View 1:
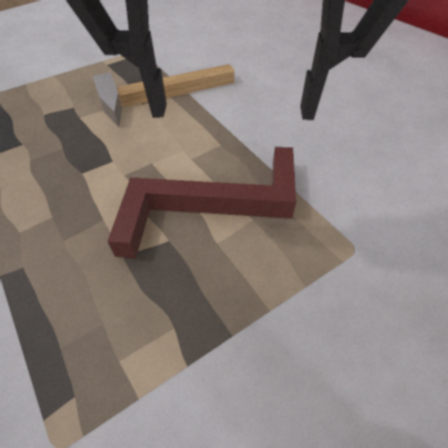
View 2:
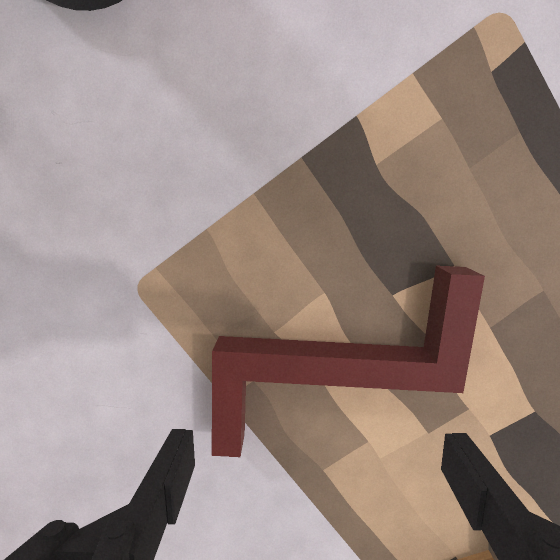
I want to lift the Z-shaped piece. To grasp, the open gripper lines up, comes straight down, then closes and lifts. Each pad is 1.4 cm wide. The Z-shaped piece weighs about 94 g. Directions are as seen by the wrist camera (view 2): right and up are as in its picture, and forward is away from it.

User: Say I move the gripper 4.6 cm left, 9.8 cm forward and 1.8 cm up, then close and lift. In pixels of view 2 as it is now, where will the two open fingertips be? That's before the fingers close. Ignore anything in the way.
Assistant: (155, 347) and (297, 348)

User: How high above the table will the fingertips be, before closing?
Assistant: 1.4 cm

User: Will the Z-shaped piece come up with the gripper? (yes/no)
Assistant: no
